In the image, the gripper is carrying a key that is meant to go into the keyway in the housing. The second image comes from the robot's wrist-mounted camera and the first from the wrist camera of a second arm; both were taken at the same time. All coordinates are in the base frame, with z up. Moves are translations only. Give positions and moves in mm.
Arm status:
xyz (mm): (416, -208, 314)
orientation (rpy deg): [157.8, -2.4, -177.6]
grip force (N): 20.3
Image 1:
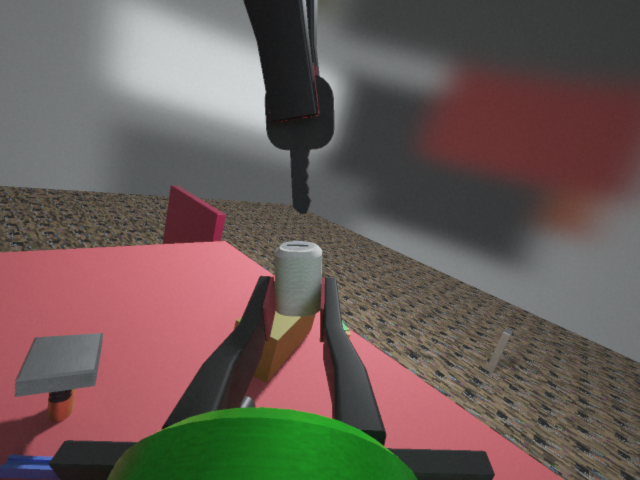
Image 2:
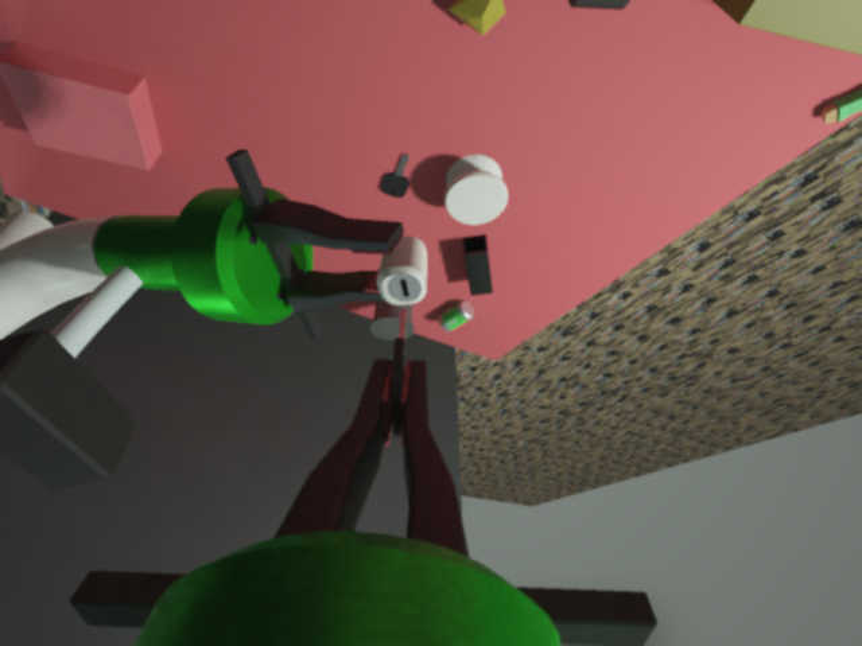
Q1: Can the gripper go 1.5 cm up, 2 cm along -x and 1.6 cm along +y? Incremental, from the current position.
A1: (-20, 16, 15)
